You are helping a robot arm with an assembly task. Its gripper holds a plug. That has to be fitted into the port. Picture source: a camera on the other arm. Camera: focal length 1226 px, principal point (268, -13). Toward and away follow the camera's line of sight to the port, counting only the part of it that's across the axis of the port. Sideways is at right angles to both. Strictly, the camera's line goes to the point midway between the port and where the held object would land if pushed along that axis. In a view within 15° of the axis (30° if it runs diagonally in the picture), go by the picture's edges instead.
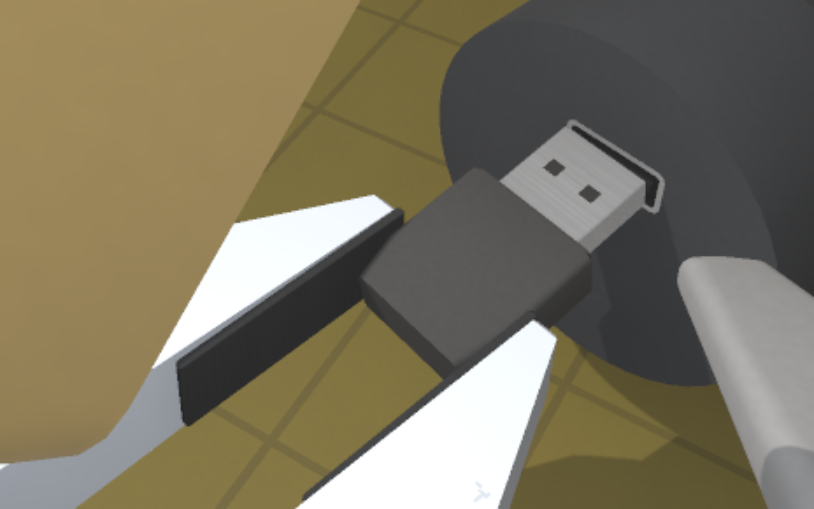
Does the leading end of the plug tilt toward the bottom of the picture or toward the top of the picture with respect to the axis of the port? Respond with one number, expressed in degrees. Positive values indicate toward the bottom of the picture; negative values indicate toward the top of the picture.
-3

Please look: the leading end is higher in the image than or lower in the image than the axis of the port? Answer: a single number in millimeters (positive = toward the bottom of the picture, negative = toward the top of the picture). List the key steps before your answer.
Leading end at (605, 163), port at (612, 165)
Gap along the axis ≈ 0.8 mm
Pushed straight in, it lands at (609, 160)
Its miss has a component of 5.7 px toward the top of the picture
Scale that way ≈ 8.83 px/mm
Offset = 5.7 / 8.83 = 0.6 mm
Final answer: -0.6

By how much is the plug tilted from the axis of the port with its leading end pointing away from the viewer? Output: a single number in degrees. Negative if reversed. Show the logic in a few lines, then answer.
If it were straight, the plug would be seen about 51° from end-on
It's seen about 63° from end-on
Its rear end leans 63 - 51 = 12° away from the viewer, so its leading end points toward the viewer
Final answer: -12

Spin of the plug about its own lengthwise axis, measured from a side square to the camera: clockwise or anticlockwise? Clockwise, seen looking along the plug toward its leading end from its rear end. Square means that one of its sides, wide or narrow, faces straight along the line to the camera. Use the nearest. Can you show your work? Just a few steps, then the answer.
Across its leading end, its midline runs from (566, 135) to (646, 192)
Square to the camera, that would run from (569, 124) to (641, 203)
So it's rolled about 26° anticlockwise
Final answer: Anticlockwise
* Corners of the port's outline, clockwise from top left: (572, 123), (660, 179), (653, 209), (567, 152)
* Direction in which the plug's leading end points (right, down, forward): [0.77, -0.53, 0.34]
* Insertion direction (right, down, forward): [0.76, -0.40, 0.50]
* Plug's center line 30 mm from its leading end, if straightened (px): (427, 299)
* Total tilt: 12°
